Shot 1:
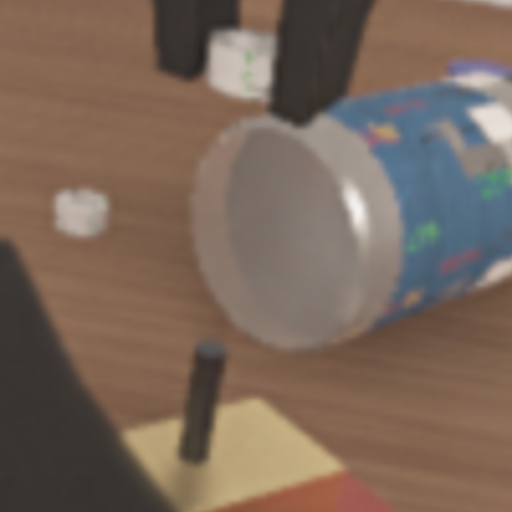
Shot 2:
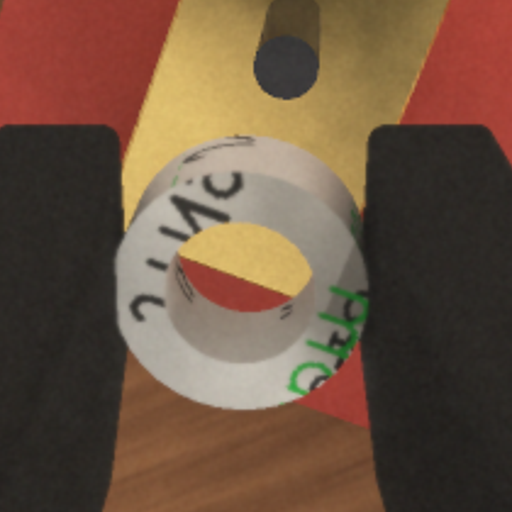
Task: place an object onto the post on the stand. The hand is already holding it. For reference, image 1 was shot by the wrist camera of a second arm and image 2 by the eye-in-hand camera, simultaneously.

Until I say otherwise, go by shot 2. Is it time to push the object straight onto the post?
Yes. It's lined up and straight, so guide it straight on.
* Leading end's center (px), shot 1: [249, 86]
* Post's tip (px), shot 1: [211, 348]
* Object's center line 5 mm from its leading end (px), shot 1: [253, 59]
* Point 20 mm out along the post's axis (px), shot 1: [227, 253]
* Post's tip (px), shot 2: [286, 67]
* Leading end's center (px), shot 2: [247, 247]
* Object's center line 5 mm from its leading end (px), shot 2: [242, 276]
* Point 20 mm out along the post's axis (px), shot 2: [277, 121]
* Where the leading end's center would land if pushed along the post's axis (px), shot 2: [280, 64]
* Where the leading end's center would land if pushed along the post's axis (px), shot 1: [210, 346]
